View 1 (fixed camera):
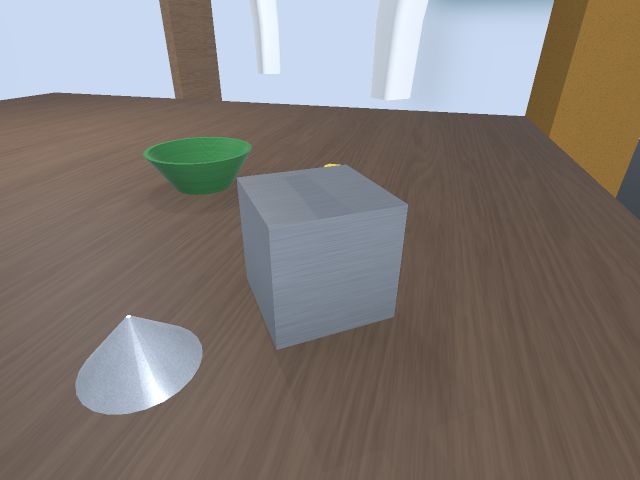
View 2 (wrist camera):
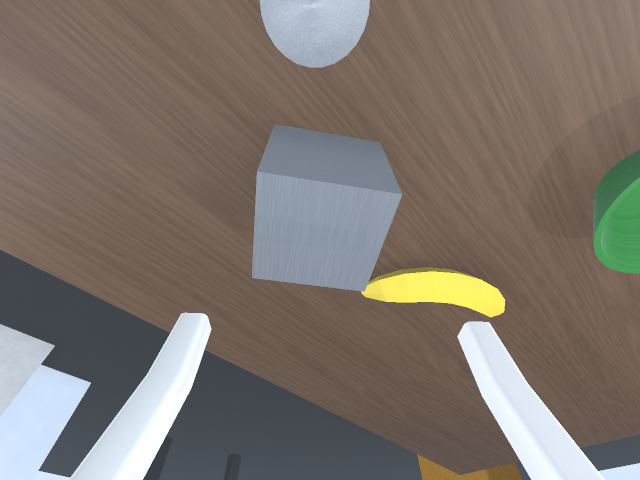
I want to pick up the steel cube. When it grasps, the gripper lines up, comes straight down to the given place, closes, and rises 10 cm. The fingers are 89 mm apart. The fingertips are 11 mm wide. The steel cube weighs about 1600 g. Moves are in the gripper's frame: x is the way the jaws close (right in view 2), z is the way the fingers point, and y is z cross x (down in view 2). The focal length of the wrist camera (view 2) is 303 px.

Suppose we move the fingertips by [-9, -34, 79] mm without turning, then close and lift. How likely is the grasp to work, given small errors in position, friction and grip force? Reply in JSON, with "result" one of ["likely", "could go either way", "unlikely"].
{"result": "unlikely"}

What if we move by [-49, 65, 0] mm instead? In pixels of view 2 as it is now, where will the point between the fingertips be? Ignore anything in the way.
[223, 405]

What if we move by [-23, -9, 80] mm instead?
[290, 191]
